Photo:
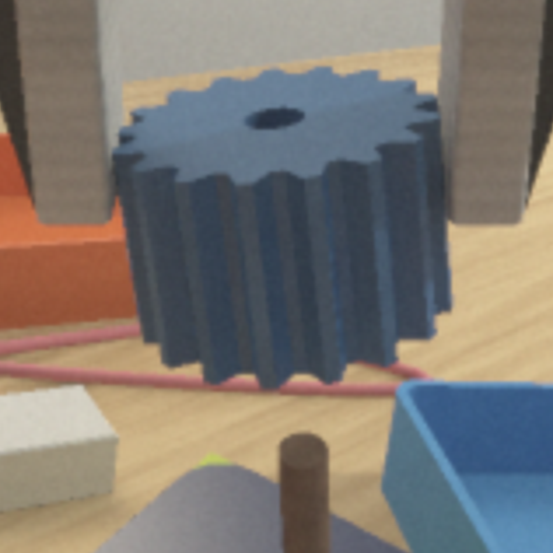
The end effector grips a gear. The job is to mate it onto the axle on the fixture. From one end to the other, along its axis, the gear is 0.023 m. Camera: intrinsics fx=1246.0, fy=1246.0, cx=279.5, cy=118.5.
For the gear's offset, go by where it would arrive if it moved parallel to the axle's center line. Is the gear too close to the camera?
No.
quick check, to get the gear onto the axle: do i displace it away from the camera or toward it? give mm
toward the camera, 3.0 mm
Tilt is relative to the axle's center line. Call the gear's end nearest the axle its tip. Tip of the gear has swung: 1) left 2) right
2
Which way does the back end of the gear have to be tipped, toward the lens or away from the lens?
Toward the lens
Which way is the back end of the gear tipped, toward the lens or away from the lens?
Away from the lens
